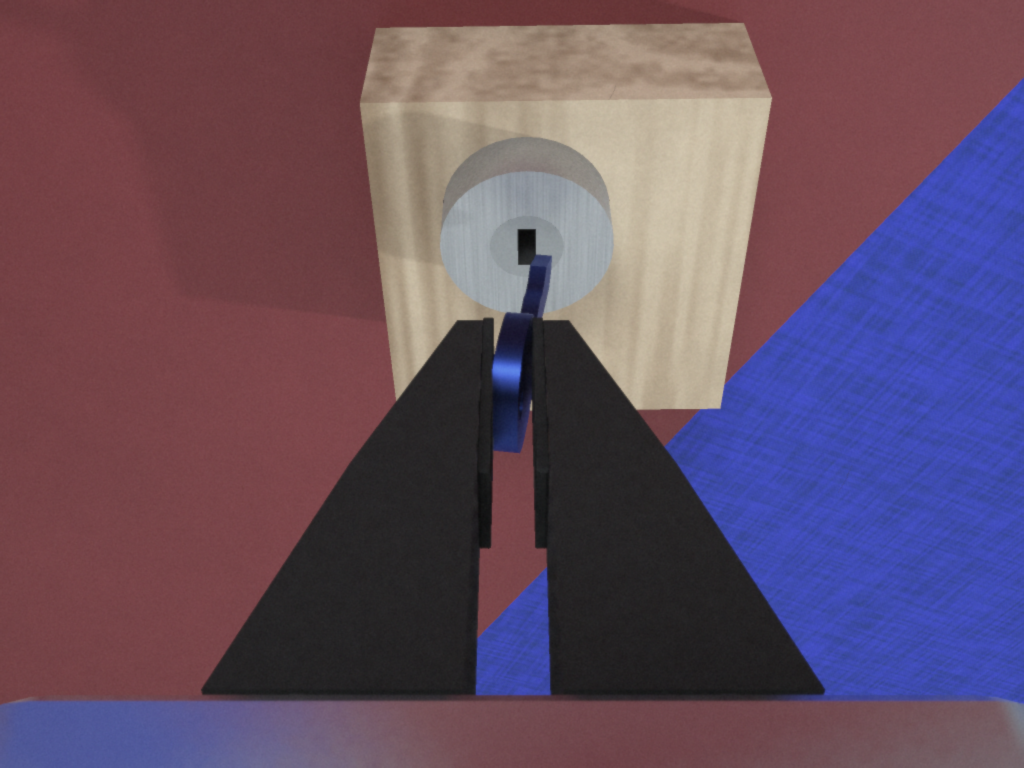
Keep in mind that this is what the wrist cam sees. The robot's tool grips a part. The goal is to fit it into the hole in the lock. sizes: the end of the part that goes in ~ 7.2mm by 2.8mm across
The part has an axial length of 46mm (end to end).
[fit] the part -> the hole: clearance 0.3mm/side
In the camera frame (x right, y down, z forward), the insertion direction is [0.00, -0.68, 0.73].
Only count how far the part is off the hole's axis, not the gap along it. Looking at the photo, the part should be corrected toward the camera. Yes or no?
No

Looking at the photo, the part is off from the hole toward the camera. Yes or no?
Yes

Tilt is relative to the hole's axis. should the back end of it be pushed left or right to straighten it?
right

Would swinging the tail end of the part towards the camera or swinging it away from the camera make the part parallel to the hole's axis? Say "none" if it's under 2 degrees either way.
Away

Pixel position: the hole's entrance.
[526, 247]

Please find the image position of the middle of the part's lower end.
[543, 260]

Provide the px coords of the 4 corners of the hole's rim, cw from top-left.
[517, 229], [536, 228], [536, 264], [517, 264]

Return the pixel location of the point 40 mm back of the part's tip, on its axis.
[510, 395]

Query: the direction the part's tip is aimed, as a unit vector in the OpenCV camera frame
[0.14, -0.58, 0.80]

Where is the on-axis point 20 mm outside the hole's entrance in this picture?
[528, 317]

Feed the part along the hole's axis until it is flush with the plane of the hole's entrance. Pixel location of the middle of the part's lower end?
[542, 234]

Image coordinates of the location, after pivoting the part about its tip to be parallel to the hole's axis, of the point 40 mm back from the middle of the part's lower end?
[550, 424]
